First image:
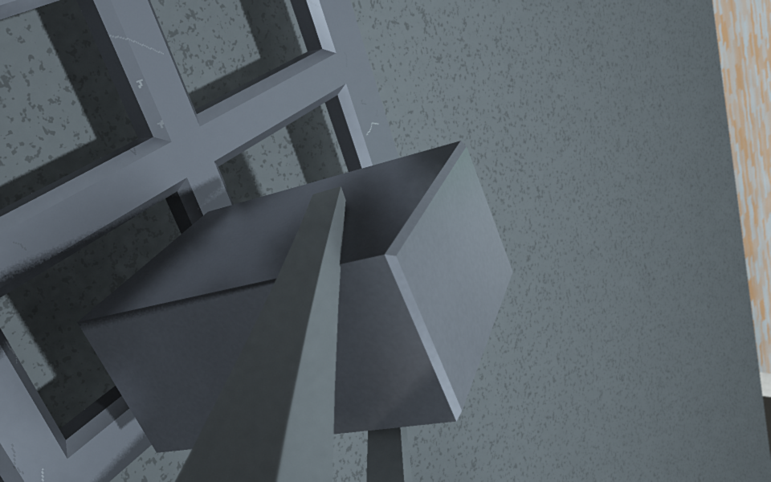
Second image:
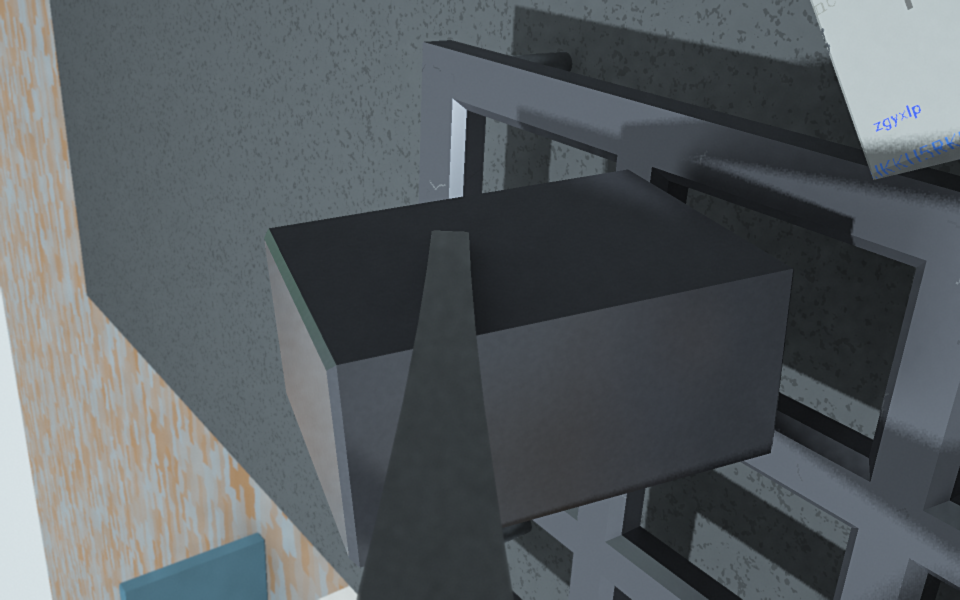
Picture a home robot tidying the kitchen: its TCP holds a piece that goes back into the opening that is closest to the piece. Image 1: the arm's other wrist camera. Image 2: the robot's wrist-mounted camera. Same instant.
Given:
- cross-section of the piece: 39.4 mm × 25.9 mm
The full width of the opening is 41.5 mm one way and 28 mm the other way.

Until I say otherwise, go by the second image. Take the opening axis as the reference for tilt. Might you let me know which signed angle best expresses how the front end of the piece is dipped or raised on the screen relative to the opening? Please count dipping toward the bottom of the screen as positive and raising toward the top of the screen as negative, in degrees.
+5°
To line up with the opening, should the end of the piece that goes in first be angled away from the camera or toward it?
away
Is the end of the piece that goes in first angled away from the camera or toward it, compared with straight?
toward
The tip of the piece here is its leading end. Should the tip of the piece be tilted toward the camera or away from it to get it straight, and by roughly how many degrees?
Away from the camera, 17°
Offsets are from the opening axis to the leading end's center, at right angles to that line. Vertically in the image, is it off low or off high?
High
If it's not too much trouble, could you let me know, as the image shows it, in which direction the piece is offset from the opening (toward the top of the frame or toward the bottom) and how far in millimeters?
Toward the top of the frame, 4 mm
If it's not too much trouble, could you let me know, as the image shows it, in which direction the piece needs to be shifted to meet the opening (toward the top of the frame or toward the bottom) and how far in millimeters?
Toward the bottom of the frame, 4 mm
